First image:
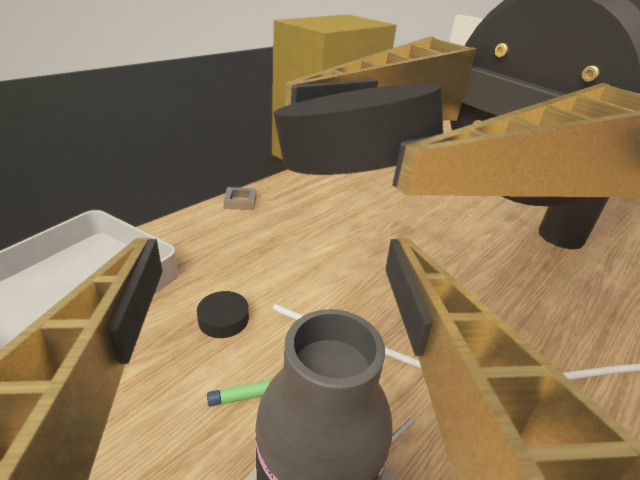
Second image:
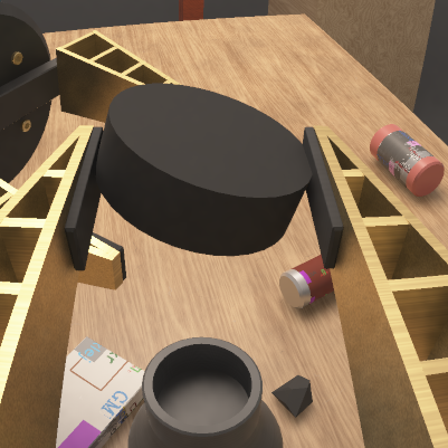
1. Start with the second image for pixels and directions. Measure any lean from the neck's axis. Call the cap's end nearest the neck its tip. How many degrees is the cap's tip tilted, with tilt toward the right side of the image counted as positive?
-17°
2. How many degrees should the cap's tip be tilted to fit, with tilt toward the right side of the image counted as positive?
17°
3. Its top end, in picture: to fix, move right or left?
left
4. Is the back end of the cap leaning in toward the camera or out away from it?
away
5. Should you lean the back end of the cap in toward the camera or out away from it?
toward
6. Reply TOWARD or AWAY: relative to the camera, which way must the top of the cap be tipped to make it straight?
TOWARD
